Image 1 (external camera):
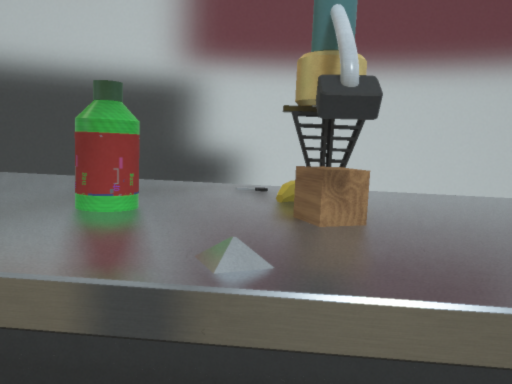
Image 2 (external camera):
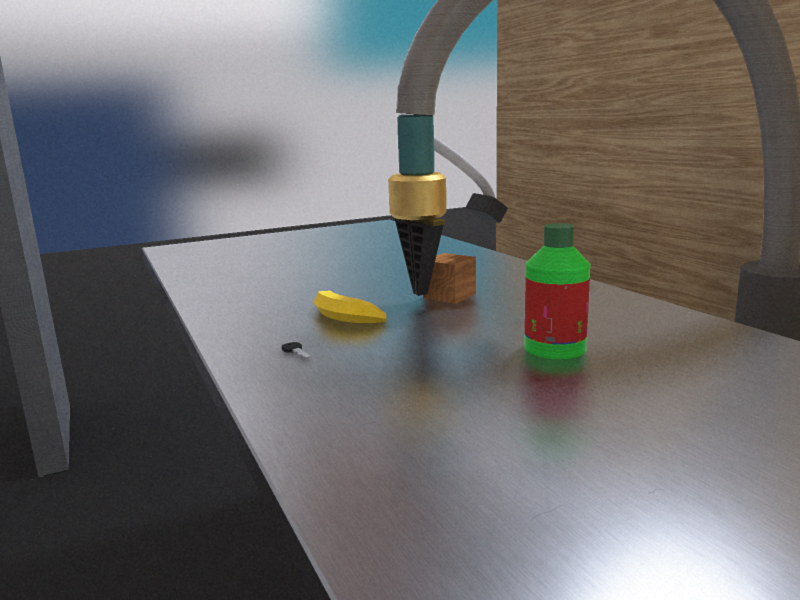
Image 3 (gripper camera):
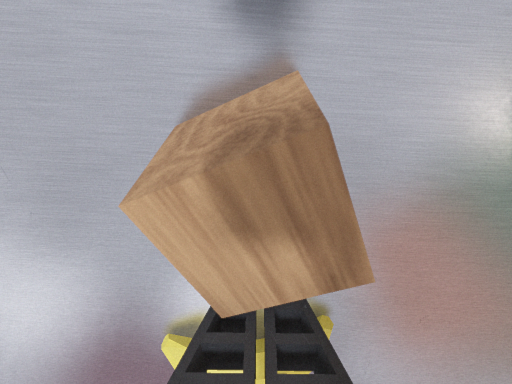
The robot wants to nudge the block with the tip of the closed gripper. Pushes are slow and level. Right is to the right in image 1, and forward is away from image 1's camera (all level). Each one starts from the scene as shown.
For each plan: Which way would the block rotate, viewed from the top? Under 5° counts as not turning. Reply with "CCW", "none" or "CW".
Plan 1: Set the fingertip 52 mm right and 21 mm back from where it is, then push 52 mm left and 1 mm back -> CCW
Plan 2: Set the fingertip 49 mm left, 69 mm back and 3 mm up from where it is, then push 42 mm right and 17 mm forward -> CCW
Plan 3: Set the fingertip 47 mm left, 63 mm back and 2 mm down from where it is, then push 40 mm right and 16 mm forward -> none
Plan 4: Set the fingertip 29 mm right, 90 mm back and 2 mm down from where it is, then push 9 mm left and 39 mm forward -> CCW
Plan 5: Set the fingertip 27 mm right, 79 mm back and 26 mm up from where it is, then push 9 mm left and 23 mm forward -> CCW
